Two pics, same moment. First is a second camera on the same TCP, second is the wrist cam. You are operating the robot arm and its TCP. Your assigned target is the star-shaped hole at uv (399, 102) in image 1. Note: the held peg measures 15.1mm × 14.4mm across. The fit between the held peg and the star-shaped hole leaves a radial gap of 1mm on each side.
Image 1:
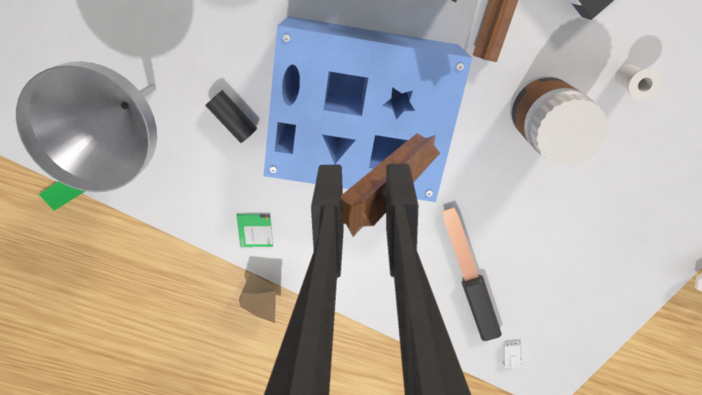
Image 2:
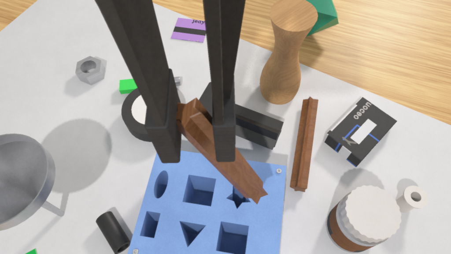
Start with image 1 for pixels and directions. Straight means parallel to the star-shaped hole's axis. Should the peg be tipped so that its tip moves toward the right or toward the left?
Its tip should move toward the left.
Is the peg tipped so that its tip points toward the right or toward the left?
Its tip points toward the right.
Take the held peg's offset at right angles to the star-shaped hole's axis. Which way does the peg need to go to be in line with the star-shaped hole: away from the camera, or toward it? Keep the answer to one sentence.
It needs to go toward the camera.
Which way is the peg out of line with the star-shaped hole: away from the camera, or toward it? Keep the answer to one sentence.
It is out of line away from the camera.
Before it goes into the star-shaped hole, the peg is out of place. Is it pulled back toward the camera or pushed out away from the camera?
Pushed out
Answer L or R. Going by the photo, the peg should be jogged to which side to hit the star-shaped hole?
L
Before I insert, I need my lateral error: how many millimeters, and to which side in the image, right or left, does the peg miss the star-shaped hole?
6.5 mm, right
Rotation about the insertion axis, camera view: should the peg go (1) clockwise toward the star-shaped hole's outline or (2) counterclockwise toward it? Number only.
1
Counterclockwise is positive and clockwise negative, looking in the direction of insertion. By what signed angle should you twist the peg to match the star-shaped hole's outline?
-10°
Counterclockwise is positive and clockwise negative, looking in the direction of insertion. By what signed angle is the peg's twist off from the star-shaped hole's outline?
+10°
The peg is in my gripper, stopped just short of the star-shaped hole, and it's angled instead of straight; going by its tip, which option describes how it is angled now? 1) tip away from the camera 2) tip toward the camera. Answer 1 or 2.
1
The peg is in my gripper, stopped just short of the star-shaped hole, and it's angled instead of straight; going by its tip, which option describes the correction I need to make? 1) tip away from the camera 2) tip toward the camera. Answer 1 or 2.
2
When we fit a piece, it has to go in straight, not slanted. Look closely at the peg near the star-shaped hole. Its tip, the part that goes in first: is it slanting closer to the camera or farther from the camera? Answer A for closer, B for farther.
B
